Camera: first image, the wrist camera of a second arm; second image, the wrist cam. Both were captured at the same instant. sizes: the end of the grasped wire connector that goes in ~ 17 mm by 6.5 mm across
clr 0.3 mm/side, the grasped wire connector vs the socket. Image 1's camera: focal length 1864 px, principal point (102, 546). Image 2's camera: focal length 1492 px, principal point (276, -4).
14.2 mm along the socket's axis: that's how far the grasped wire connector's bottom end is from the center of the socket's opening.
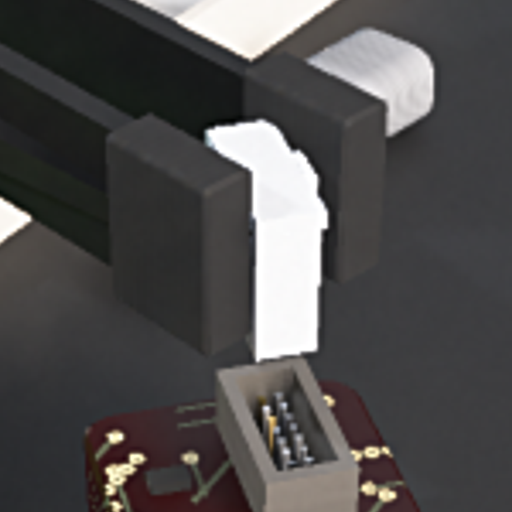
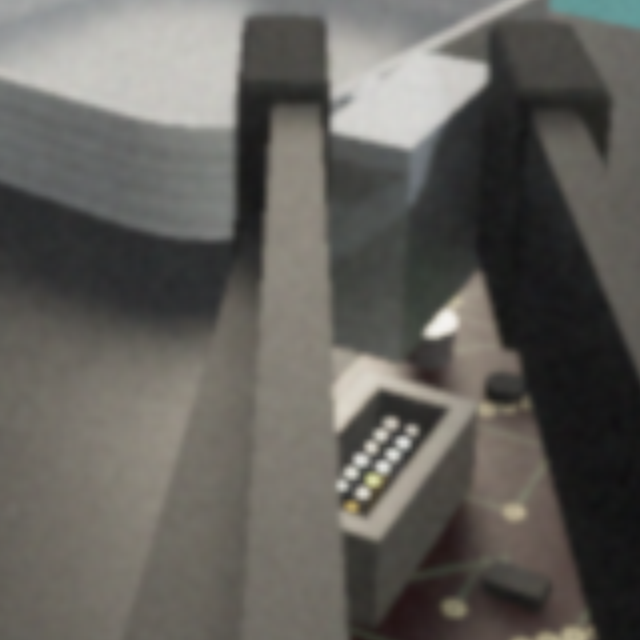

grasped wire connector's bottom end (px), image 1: (262, 311)
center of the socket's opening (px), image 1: (285, 417)
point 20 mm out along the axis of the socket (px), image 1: (289, 267)
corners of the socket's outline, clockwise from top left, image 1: (234, 377), (293, 367), (339, 460), (276, 471)
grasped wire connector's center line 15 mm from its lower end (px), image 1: (264, 190)
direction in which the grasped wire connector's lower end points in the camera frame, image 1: [0.04, 0.74, 0.67]
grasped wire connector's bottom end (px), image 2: (403, 306)
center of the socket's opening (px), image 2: (373, 447)
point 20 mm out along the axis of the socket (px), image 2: (383, 224)
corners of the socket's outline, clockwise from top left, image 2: (378, 385), (452, 407), (367, 519), (285, 491)
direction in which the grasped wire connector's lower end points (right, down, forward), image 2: [-0.02, 0.96, 0.29]
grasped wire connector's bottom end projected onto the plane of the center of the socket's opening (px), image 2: (395, 464)
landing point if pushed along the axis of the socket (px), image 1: (260, 415)
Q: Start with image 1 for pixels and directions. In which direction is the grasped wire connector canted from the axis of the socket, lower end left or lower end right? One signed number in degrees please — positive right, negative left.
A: 0
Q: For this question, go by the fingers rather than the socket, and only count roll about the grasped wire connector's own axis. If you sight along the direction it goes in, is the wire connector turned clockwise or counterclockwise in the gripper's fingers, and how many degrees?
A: Clockwise, 27 degrees
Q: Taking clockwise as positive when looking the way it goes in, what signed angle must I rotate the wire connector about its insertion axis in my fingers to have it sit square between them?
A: -27°
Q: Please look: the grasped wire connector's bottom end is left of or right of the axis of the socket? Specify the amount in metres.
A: left, 0.003 m
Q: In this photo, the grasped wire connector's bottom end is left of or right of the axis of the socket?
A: left
